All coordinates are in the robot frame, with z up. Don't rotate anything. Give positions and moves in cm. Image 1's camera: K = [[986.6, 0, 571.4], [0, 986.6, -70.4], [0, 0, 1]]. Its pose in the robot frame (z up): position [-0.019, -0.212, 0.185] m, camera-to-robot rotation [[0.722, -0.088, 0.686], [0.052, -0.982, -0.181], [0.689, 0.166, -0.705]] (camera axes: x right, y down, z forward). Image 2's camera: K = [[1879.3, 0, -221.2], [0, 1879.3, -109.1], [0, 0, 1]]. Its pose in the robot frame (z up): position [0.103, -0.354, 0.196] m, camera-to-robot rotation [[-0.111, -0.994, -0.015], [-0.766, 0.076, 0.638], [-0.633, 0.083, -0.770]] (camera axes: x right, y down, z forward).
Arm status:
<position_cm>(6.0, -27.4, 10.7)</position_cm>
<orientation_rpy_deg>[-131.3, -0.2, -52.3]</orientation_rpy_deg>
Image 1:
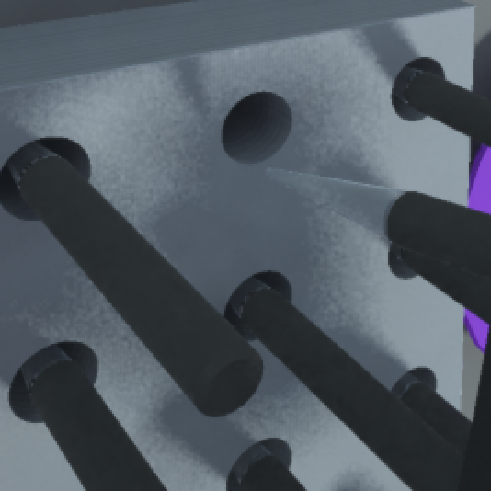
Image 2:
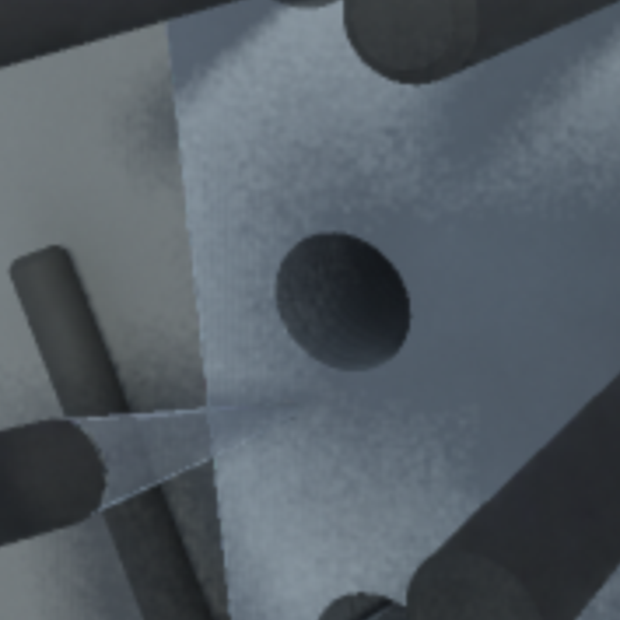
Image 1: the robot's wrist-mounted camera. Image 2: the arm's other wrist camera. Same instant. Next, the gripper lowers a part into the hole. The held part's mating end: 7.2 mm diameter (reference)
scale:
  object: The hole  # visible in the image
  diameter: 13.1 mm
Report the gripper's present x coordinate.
6.0

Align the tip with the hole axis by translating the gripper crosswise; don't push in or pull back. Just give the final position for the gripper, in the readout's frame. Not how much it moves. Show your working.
Now at (6.0, -27.4, 10.7)
Move by (0.6, 0.1, 0.0)
x: 6.0 + 0.6 = 6.6
y: -27.4 + 0.1 = -27.3
z: 10.7 + 0.0 = 10.7
So: (6.6, -27.3, 10.7)

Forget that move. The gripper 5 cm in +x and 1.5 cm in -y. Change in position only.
(5.0, -1.5, 0.0)
